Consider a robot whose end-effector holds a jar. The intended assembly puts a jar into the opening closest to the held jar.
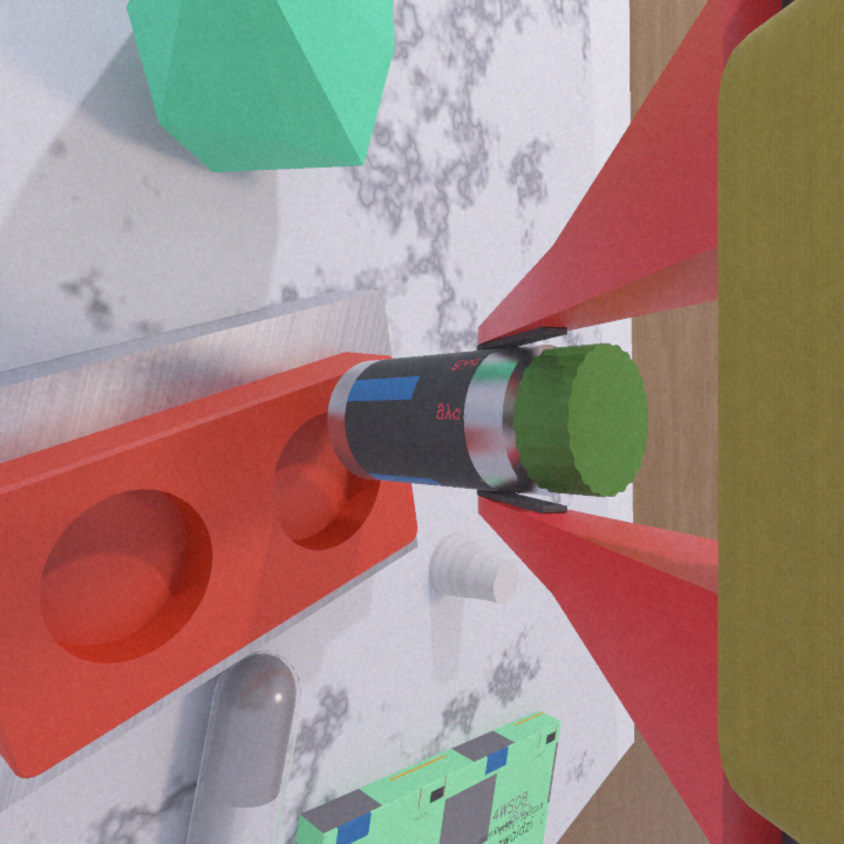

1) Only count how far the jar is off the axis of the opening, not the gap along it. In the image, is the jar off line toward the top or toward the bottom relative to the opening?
Toward the top

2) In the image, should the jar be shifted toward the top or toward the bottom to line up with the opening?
Toward the bottom

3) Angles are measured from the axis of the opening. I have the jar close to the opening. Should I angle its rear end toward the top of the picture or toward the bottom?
Bottom

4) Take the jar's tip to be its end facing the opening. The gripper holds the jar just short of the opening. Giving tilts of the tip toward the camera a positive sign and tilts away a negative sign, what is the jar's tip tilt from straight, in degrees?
-5°

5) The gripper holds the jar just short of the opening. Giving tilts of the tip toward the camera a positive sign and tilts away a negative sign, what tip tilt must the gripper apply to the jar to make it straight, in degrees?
+5°
